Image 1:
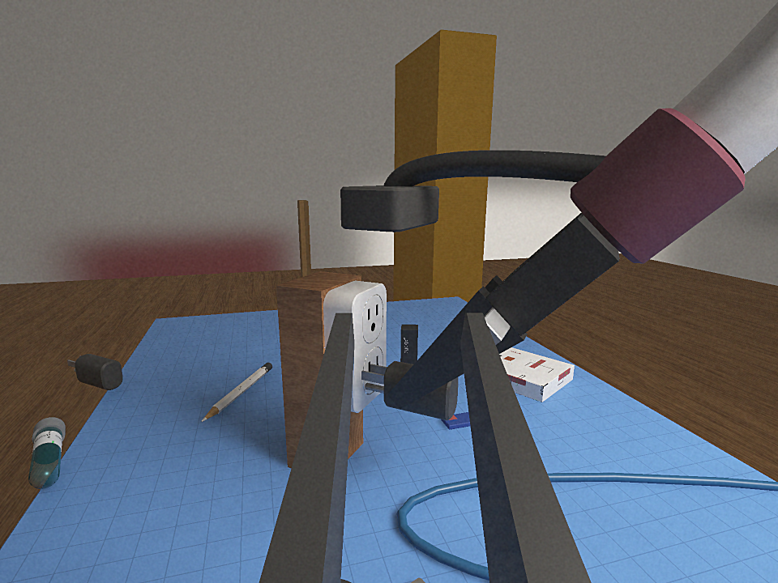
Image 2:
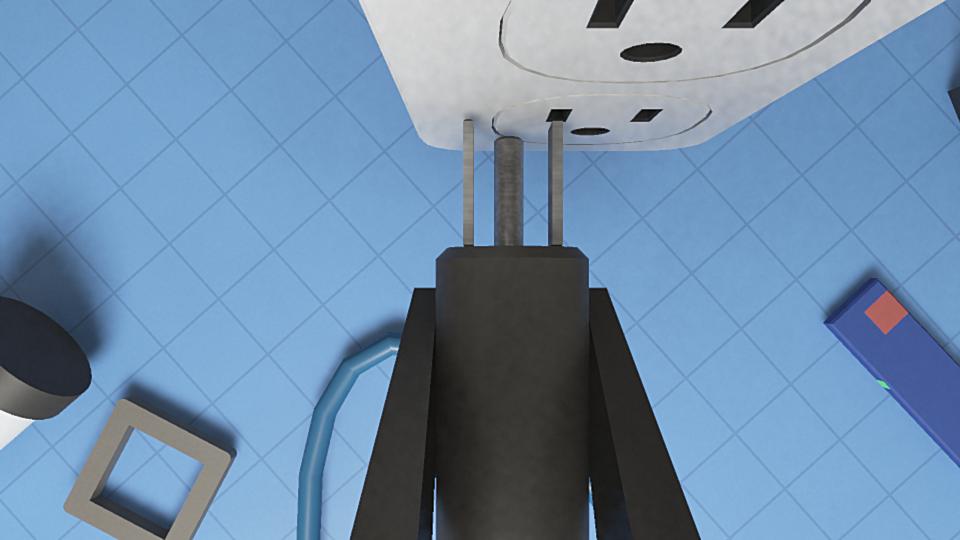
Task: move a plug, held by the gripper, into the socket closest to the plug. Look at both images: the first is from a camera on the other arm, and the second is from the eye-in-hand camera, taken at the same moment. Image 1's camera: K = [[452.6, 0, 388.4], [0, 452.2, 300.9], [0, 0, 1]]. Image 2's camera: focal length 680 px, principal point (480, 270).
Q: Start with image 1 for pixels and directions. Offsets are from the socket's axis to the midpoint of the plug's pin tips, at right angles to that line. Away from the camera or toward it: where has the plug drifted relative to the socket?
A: Toward it
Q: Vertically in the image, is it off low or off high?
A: Low
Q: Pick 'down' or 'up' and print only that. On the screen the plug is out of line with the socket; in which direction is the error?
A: down
